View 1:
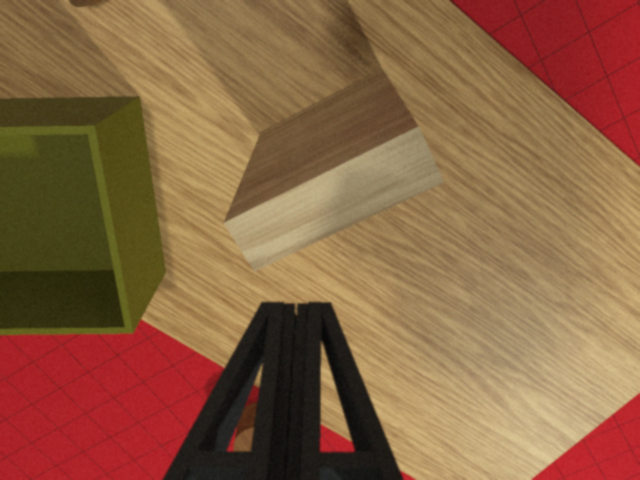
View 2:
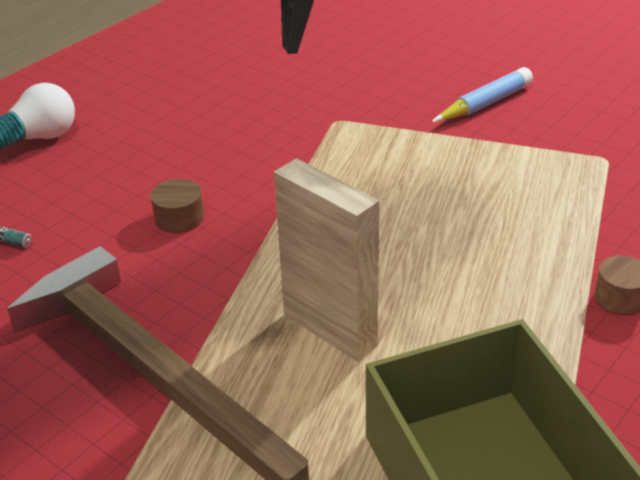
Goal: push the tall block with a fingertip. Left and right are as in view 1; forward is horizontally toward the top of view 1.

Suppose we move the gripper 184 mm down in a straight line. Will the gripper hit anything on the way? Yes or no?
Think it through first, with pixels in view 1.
Path of the gripper's tip: (296, 315) to (315, 87)
Height above the table: 208 mm to 25 mm
After 110 mm, a finger hits the tall block at (341, 164).
Answer: Yes
